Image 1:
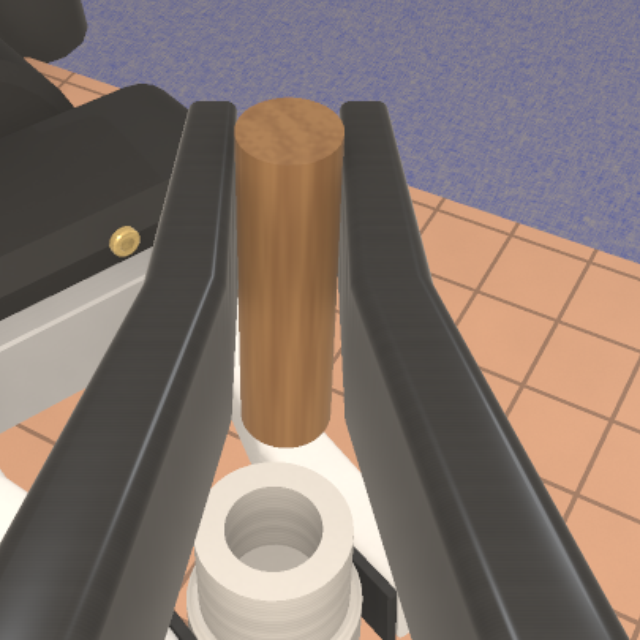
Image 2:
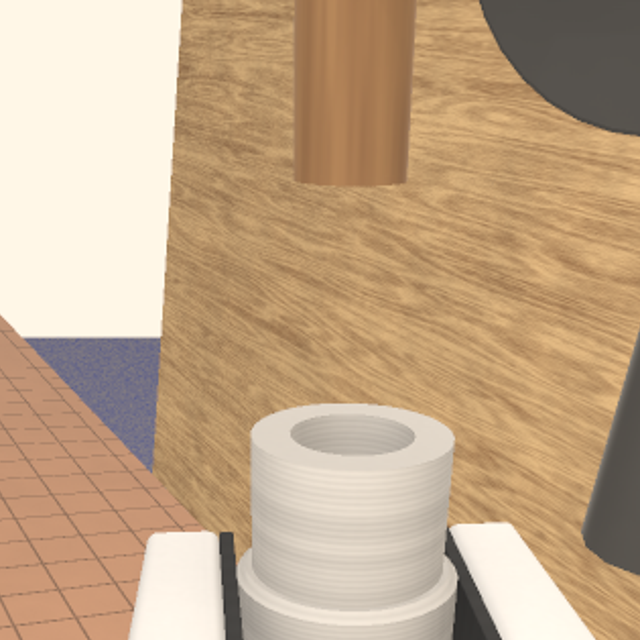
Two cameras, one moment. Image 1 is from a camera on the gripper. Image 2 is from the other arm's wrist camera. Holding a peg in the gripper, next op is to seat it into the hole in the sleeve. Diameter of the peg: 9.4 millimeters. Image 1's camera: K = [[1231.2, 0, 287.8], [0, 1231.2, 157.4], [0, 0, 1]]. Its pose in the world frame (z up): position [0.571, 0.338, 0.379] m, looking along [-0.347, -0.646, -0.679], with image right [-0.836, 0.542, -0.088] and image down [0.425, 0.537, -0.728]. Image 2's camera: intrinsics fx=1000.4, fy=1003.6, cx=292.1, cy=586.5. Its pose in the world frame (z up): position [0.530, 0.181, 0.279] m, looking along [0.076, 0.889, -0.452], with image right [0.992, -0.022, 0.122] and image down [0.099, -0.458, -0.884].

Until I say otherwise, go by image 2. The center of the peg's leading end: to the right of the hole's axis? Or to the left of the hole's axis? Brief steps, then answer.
Leading end at (349, 180), hole at (352, 433)
Gap along the axis ≈ 21.3 mm
Pushed straight in, it lands at (340, 429)
Its miss has a component of 11.7 px left
Scale that way ≈ 10.92 px/mm
Offset = 11.7 / 10.92 = 1.1 mm
Final answer: left

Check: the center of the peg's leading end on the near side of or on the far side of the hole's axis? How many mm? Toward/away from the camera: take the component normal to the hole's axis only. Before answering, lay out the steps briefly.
Image 2: leading end at (349, 180), hole at (352, 433)
Image 1: leading end at (285, 411), hole at (273, 527)
Let g be the gap along the axis, d the offset away from image 2's camera, and s the offset to the right in image 2
s ≈ -1.1 mm
In image 2 it looks 20.5 mm out along the axis: 0.95 g + 0.32 d = 20.5
In image 1 it looks 11.6 mm out along the axis: 0.56 g - 0.74 d - 0.37 s = 11.6
Solving: g = 21.3 mm, d = 1.0 mm
Final answer: 1.0 mm to the far side

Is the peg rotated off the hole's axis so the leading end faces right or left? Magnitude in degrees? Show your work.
Leading end at (349, 180)
10 mm back along its center line: (354, 41)
If it were straight, that would be at (354, 41)
The difference has a component of 0.9 px left
At about 12.89 px/mm, that's 0.9 / 12.89 = 0.1 mm
Its tail end leans asin(0.1 / 10) = 1° that way, so its leading end points right
Final answer: 1° right
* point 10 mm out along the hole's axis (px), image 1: (272, 474)
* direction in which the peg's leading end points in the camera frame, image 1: [-0.01, 0.77, 0.63]
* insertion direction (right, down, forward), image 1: [0.00, 0.78, 0.63]
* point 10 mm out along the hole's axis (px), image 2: (357, 323)
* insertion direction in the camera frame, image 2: [-0.01, 0.89, 0.46]
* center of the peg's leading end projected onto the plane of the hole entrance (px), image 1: (286, 531)
